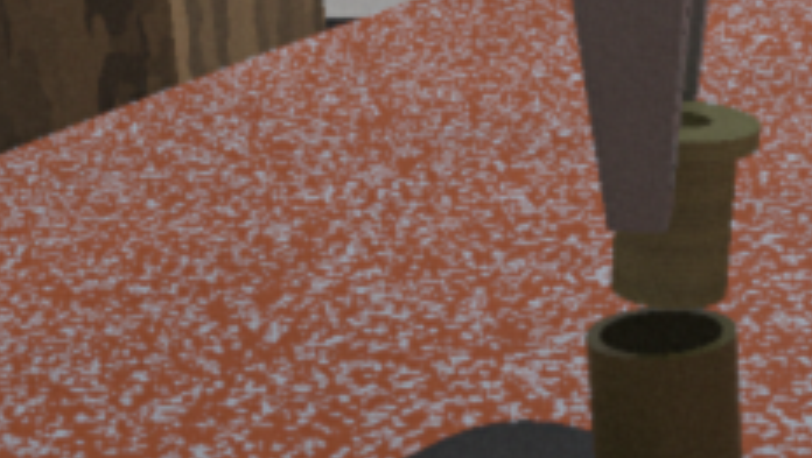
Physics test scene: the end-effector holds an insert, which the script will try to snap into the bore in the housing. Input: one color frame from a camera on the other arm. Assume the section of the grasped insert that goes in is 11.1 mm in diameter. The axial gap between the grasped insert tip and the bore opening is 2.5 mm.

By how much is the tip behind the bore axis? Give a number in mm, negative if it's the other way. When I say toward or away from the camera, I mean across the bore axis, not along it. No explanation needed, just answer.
4.8
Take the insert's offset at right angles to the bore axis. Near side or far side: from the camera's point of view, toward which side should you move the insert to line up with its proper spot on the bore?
Near side
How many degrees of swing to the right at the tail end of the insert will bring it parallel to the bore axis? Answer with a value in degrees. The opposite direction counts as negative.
-6
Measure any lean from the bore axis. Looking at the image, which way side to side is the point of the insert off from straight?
Left
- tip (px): (668, 288)
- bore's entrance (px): (661, 331)
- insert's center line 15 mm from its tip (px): (679, 136)
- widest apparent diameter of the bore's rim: 125 px
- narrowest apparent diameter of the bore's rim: 44 px
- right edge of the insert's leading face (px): (726, 291)
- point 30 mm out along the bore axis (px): (645, 13)
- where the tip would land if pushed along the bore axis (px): (670, 313)
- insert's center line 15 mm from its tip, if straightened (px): (661, 136)
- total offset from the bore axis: 4.9 mm
